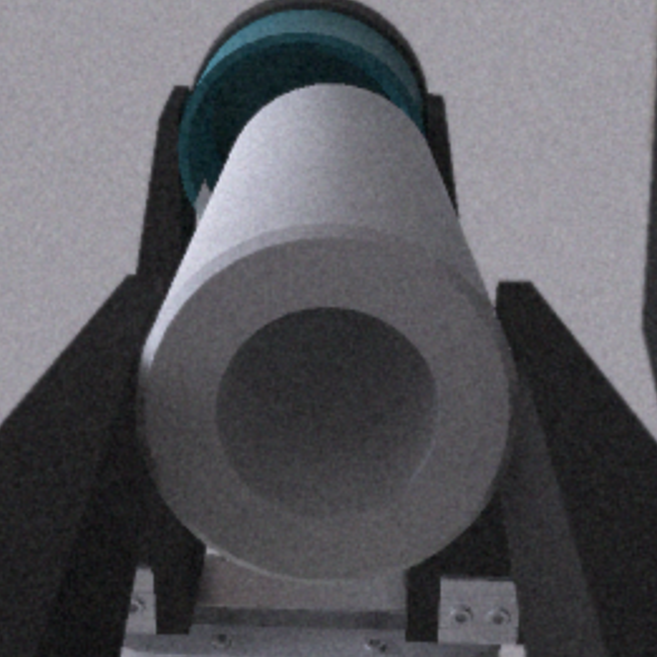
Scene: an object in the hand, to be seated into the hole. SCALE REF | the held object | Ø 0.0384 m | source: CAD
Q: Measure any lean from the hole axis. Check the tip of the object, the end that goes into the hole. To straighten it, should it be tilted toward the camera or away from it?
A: Toward the camera
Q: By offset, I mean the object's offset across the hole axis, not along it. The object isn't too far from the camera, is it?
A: Yes, it is.
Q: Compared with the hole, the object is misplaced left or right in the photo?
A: Right
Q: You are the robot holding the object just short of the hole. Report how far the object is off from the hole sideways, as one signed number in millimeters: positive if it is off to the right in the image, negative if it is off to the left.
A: +6 mm
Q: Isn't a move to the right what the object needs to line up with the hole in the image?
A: No
